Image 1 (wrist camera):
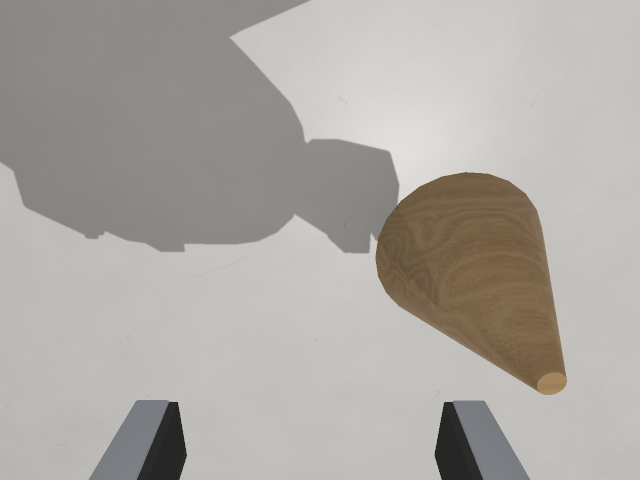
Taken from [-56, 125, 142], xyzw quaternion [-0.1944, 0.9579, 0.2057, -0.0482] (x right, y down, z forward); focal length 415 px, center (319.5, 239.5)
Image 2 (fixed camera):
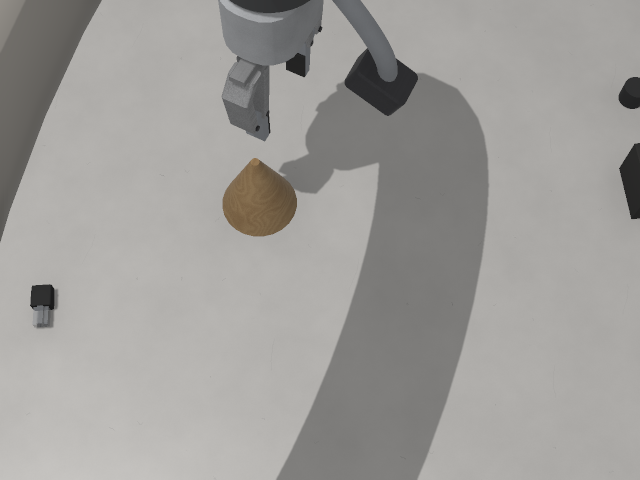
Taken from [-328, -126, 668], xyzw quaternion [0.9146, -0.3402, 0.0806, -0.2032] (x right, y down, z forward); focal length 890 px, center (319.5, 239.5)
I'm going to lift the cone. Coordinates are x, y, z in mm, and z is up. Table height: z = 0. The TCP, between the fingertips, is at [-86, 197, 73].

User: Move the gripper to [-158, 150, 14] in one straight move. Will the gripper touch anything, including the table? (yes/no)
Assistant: yes

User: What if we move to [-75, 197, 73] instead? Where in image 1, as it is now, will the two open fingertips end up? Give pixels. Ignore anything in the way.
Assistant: [136, 415] and [397, 415]

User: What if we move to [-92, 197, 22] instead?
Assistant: [244, 309] and [413, 310]

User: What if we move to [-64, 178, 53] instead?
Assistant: [142, 286] and [379, 287]

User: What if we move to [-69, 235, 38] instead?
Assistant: [133, 402] and [308, 402]

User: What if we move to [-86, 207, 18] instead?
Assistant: [219, 320] and [382, 321]

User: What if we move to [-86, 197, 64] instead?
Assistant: [194, 397] and [428, 397]
